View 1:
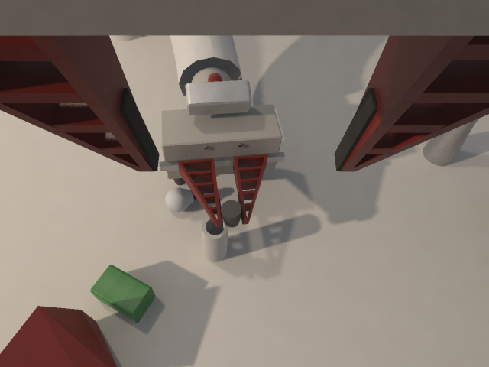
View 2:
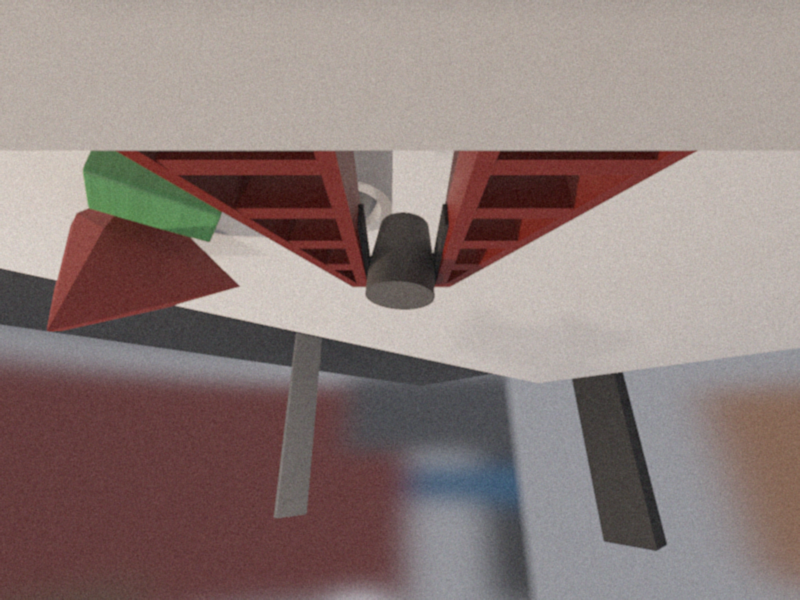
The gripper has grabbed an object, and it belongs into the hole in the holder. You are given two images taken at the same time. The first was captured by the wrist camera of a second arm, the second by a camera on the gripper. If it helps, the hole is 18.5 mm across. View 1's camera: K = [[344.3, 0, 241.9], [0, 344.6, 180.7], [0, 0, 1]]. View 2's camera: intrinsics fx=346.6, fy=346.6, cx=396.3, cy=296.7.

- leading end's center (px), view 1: [231, 220]
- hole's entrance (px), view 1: [215, 226]
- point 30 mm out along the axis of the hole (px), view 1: [214, 210]
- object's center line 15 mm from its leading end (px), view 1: [231, 213]
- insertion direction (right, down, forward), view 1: [-0.06, 0.58, 0.82]
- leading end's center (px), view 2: [404, 227]
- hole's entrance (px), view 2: [350, 209]
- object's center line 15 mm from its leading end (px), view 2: [401, 272]
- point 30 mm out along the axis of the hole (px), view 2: [344, 301]
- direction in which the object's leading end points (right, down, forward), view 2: [0.07, -0.91, 0.40]
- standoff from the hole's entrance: 0.67 cm
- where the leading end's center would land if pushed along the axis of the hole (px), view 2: [404, 208]
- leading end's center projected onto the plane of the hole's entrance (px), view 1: [231, 224]

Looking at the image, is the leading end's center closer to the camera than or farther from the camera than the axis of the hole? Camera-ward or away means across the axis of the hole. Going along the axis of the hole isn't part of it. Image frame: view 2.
closer

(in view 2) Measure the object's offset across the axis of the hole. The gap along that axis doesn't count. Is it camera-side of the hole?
Yes.

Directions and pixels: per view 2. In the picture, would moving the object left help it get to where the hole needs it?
Yes

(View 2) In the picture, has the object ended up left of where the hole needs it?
No

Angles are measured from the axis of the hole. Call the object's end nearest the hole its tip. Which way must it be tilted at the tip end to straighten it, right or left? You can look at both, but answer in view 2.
left
